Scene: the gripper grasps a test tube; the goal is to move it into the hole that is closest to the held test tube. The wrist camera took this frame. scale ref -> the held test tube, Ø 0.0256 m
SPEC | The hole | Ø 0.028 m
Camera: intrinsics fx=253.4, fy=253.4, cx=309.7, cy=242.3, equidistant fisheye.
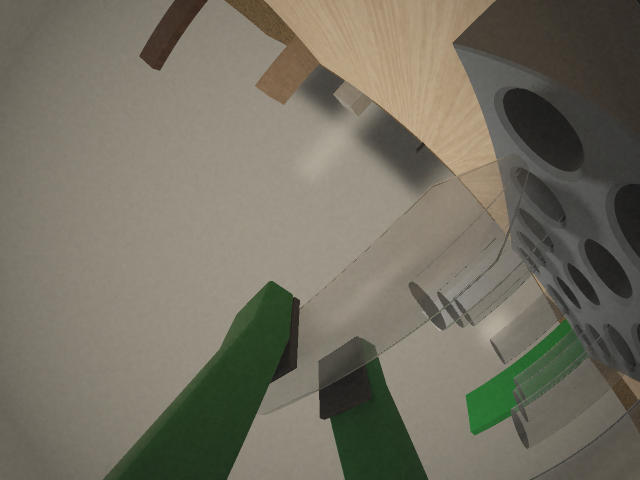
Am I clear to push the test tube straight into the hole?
No. Swing the test tube's back end 3 degrees away from the camera, pivoting on its tip. Then guide it straight in.
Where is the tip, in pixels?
[520, 163]
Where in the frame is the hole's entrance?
[538, 136]
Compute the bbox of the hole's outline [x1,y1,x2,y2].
[499, 93, 580, 176]
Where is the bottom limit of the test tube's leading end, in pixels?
[528, 172]
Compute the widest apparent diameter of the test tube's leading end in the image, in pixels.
24 px
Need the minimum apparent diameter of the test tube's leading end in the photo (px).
10 px
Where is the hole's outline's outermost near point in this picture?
[555, 113]
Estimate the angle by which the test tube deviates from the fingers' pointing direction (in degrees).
90 degrees
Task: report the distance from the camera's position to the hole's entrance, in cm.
7.8 cm
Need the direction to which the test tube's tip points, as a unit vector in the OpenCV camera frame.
[0.65, -0.67, -0.36]
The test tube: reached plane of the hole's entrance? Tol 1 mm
No
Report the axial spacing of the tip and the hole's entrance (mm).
10.2 mm
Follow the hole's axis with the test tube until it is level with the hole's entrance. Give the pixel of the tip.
[540, 138]
